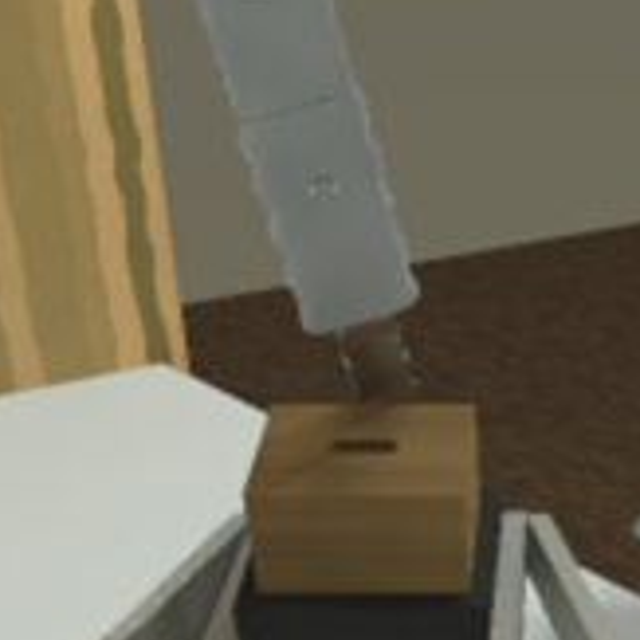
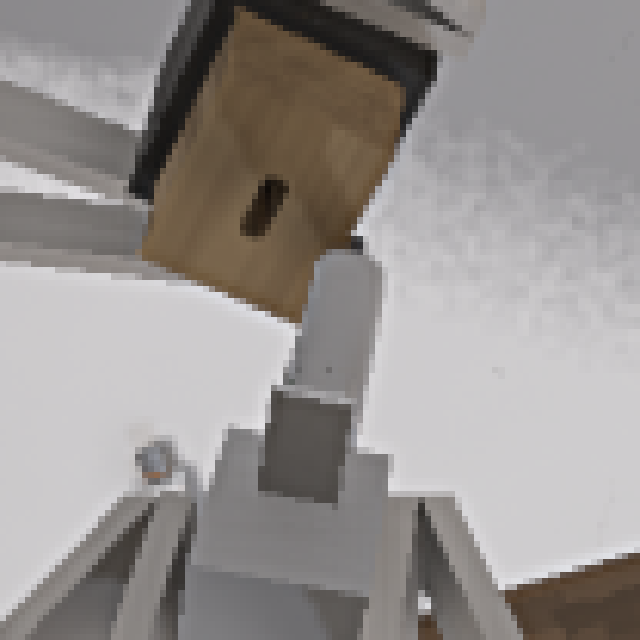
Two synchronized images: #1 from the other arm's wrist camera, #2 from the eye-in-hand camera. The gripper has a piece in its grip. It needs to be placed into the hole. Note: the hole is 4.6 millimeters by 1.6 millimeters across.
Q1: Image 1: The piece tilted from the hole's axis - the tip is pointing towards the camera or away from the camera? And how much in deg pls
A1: 4° away
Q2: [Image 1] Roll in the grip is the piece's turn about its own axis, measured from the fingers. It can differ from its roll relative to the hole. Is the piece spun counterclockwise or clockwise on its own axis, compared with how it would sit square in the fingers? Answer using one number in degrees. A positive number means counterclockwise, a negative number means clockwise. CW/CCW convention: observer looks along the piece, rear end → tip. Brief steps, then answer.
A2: Across its tip, its midline runs from (358, 399) to (414, 381)
Square in the fingers, that would run from (359, 402) to (413, 378)
So it's rolled about 11° clockwise
Answer: -11
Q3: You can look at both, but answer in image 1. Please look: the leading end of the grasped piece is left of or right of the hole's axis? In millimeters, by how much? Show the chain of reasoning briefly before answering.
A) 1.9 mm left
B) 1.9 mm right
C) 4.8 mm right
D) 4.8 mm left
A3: Tip at (386, 390), hole at (363, 447)
Gap along the axis ≈ 0.5 mm
Pushed straight in, it lands at (387, 396)
Its miss has a component of 28.8 px right
Scale that way ≈ 15.14 px/mm
Offset = 28.8 / 15.14 = 1.9 mm
Answer: B
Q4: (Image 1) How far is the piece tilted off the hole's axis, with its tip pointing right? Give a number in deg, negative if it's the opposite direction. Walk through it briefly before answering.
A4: Tip at (386, 390)
20 mm back along its center line: (298, 111)
If it were straight, that would be at (358, 94)
The difference has a component of 61.3 px left
At about 17.19 px/mm, that's 61.3 / 17.19 = 3.6 mm
Its rear end leans asin(3.6 / 20) = 10° that way, so its tip points right
Answer: 10
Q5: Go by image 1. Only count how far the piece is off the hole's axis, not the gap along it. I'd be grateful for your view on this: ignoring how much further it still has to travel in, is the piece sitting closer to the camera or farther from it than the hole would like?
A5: farther
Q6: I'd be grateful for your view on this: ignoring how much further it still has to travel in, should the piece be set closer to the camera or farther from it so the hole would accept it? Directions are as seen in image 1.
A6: closer
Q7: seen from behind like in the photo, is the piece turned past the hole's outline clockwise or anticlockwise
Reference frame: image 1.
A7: anticlockwise
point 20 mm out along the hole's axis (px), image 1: (330, 142)
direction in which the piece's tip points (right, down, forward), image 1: [0.17, 0.71, 0.69]
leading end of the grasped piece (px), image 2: (354, 266)
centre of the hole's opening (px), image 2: (264, 208)
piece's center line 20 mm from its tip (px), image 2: (320, 420)
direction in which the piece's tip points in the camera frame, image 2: [0.03, -0.55, 0.83]
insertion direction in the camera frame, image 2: [0.02, -0.70, 0.71]
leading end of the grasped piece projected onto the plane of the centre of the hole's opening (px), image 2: (355, 262)
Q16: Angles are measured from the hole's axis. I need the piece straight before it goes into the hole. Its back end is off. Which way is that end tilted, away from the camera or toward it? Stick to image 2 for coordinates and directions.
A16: Toward the camera.
